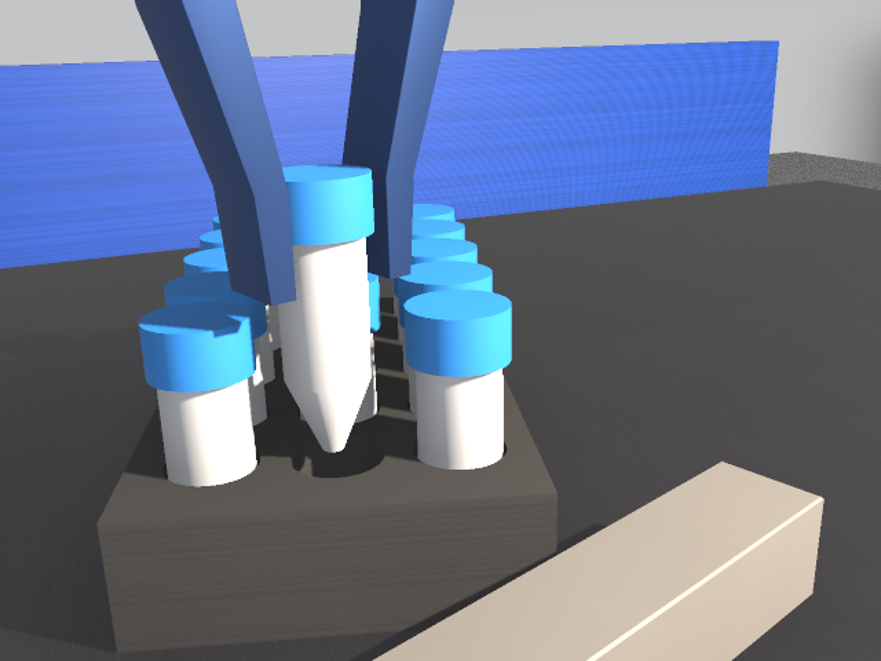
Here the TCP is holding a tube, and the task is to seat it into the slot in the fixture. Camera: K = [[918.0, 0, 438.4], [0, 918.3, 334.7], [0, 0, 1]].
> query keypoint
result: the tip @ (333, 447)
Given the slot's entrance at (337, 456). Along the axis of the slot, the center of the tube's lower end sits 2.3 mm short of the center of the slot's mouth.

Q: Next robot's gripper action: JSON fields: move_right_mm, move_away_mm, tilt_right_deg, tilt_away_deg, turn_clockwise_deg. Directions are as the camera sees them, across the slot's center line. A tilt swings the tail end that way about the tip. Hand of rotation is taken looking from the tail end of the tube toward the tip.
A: {"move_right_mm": 0.9, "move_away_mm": -0.4, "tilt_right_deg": 0, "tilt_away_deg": 0, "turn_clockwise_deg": 0}
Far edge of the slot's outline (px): (336, 436)
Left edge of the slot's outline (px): (290, 460)
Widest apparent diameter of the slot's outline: 95 px
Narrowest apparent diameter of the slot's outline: 41 px
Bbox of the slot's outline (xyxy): [290, 436, 384, 478]
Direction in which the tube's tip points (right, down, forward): [0.03, 0.95, 0.32]
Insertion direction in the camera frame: [0.02, 0.95, 0.31]
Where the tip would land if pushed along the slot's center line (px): (333, 455)
